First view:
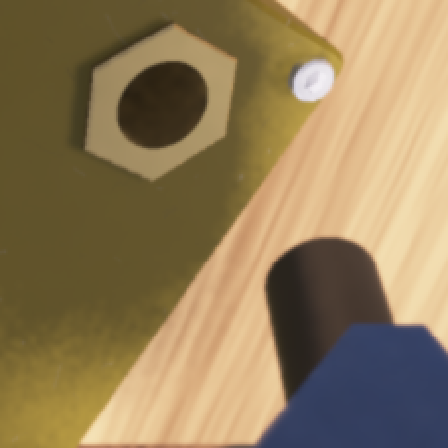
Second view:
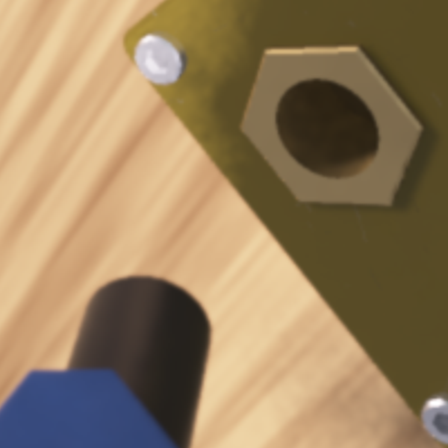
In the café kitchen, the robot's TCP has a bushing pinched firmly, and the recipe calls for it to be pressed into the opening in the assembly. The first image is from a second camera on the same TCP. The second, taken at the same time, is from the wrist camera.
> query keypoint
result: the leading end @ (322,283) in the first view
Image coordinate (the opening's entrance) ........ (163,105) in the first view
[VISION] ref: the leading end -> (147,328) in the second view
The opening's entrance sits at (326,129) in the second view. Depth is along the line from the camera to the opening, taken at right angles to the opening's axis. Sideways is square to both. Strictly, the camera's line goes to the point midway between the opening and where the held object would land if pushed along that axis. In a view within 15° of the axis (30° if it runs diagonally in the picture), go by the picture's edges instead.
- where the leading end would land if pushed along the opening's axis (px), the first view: (162,105)
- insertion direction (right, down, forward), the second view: [0.53, -0.41, 0.74]
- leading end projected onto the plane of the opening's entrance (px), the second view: (328,129)
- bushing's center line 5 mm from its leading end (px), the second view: (138,361)
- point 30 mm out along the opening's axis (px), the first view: (263,216)
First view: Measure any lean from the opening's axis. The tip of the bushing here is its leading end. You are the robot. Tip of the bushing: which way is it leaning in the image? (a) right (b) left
a
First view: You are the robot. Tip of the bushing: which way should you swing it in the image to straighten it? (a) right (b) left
b
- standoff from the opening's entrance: 44.5 mm
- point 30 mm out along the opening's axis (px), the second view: (213,253)
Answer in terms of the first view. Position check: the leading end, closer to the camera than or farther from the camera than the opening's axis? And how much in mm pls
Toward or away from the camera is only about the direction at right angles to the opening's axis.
0.1 mm closer
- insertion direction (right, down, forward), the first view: [-0.53, -0.42, 0.74]
